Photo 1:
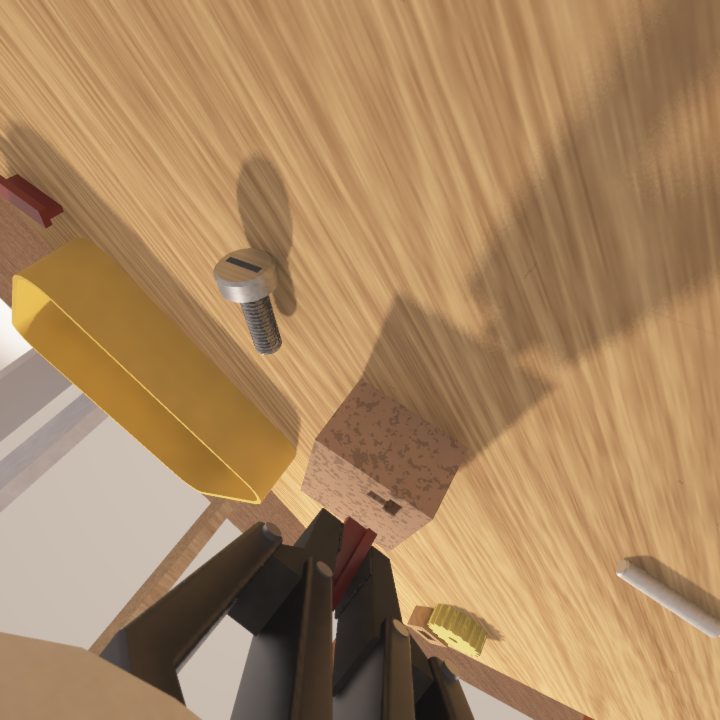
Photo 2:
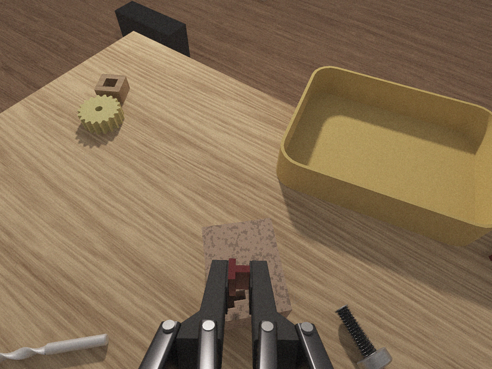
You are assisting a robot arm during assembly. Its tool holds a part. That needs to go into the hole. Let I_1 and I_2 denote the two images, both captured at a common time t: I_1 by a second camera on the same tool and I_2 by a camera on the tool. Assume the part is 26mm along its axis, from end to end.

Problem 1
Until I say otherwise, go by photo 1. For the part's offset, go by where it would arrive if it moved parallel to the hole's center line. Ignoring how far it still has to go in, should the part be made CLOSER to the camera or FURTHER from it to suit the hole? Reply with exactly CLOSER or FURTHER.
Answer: CLOSER

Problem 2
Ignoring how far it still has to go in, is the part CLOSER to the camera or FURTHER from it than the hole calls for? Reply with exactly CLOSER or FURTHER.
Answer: FURTHER

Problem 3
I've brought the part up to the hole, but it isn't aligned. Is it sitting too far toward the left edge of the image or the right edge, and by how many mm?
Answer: The left edge, 2.6 mm
